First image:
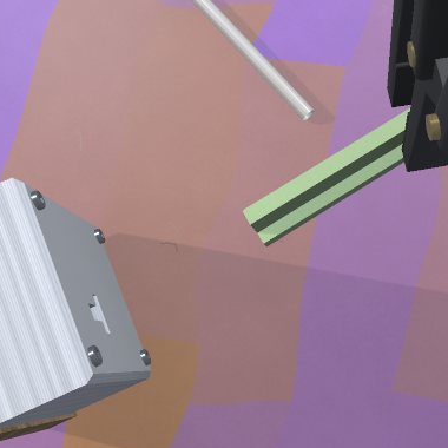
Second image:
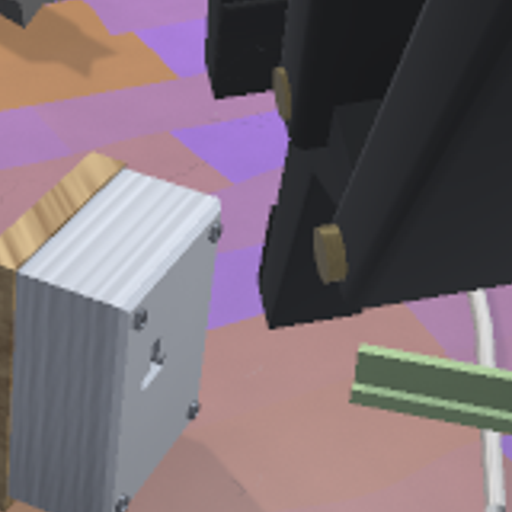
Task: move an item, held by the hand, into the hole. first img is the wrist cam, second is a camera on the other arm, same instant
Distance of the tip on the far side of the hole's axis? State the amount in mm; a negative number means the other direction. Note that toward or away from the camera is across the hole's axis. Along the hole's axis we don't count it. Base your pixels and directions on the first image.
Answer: -13.0

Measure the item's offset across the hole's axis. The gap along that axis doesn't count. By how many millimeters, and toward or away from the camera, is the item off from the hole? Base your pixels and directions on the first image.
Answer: 13.0 mm toward the camera.
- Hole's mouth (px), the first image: (97, 312)
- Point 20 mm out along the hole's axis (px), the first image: (172, 280)
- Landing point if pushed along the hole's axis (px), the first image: (77, 299)

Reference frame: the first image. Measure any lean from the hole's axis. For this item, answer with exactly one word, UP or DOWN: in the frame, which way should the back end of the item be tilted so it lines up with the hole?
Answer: DOWN

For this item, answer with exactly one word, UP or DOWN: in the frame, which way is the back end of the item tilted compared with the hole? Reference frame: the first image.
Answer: UP
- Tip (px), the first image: (251, 224)
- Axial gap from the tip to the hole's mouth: 43.9 mm
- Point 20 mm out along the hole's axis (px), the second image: (238, 389)
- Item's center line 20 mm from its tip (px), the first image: (322, 180)
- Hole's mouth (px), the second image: (154, 359)
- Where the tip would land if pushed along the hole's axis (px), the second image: (164, 303)
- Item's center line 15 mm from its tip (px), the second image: (429, 383)

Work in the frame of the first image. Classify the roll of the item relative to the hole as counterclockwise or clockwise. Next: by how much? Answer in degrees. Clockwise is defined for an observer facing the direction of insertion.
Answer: 10° clockwise

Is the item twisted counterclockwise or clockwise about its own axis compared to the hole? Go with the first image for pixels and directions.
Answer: Clockwise
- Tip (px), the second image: (356, 370)

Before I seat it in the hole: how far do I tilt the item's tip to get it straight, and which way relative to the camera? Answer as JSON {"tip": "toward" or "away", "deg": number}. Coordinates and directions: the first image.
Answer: {"tip": "toward", "deg": 4}

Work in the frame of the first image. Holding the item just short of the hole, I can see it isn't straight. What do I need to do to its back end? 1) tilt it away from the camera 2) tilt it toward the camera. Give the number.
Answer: 1

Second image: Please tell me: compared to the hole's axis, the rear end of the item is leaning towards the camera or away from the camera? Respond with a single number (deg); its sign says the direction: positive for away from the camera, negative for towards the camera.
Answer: 3
